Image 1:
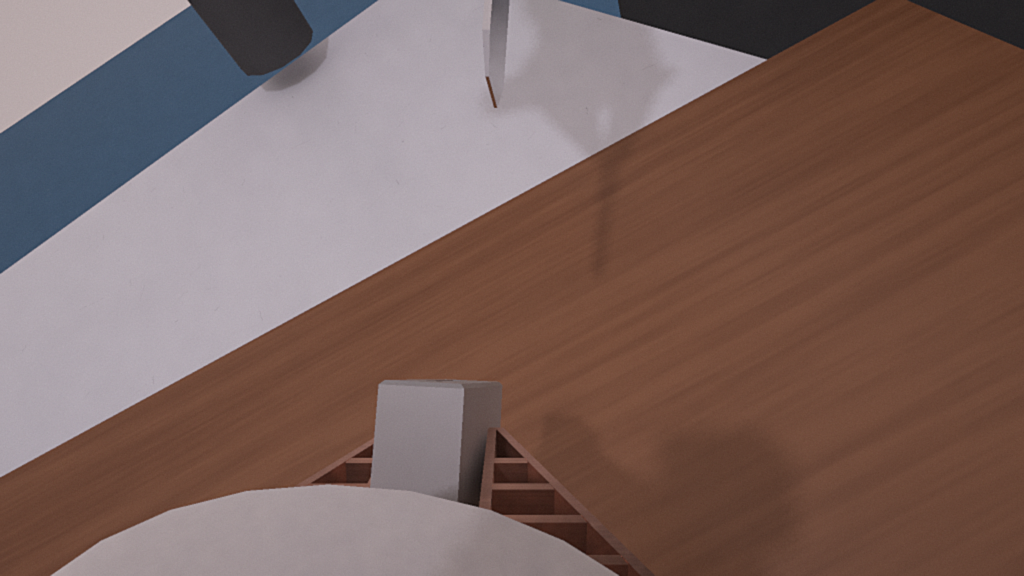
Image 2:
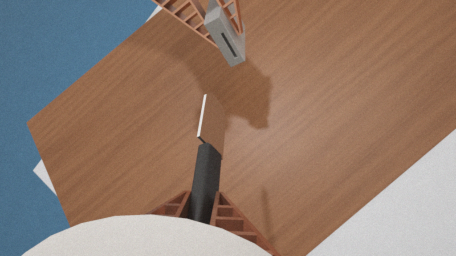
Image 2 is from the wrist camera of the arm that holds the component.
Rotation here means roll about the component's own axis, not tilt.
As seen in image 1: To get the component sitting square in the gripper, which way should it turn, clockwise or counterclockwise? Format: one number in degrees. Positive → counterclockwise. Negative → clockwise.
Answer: 29.7

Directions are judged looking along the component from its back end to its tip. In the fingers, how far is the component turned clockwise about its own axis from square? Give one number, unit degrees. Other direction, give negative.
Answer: -29.7

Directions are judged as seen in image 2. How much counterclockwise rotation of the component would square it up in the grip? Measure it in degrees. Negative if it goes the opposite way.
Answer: -29.7
